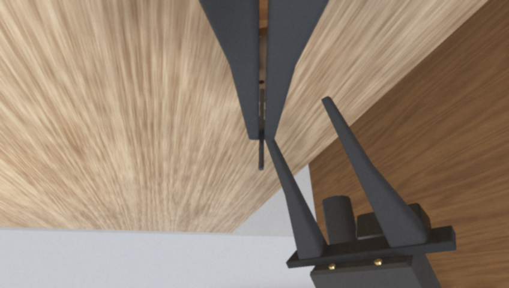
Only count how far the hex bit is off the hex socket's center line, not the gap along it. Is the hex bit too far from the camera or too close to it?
Too close to the camera, by 2.6 mm.

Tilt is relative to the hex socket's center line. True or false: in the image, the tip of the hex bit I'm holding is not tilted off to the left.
True

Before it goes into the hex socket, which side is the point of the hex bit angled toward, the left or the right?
It's angled toward the right.

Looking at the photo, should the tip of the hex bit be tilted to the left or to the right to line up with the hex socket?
To the left.
